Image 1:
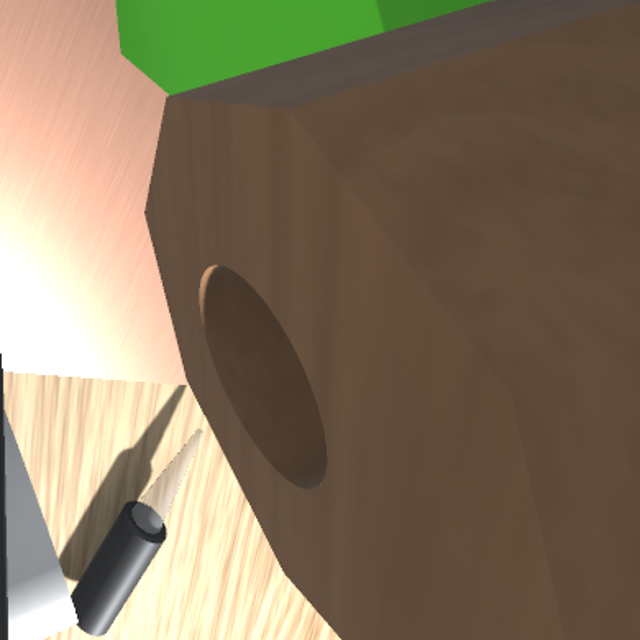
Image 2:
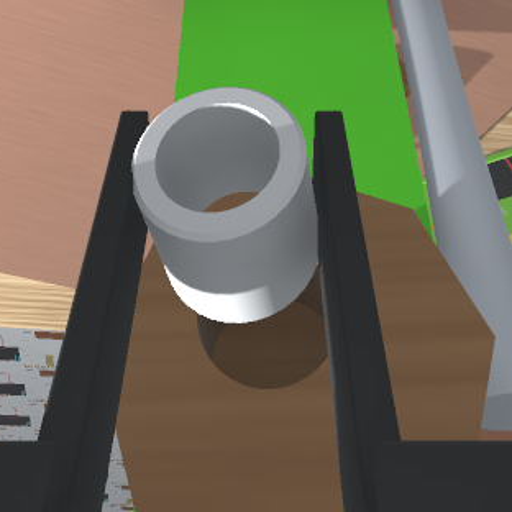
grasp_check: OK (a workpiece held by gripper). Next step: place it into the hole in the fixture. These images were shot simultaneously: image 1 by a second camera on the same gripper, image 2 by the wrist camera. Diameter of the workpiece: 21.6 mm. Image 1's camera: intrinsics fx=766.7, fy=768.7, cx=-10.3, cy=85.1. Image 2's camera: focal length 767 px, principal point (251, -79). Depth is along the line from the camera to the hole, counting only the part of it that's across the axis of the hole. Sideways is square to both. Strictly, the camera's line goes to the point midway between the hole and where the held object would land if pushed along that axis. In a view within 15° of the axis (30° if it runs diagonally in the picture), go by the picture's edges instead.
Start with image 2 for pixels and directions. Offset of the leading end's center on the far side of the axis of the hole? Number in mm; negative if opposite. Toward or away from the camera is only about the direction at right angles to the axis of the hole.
-3
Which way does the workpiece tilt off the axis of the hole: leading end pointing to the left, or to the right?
right
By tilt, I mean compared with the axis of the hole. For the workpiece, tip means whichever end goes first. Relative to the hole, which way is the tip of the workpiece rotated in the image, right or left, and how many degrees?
Right, 4 degrees
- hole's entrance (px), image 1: (255, 372)
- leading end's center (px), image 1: (33, 496)
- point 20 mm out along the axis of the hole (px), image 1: (81, 437)
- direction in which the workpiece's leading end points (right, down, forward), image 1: [0.94, -0.32, 0.15]
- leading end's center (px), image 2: (242, 241)
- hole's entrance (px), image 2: (268, 309)
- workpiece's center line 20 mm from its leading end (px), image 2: (217, 156)
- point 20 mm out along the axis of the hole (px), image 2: (259, 245)
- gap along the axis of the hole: 27 mm
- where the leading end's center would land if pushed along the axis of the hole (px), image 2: (257, 329)
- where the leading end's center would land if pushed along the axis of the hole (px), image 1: (271, 405)
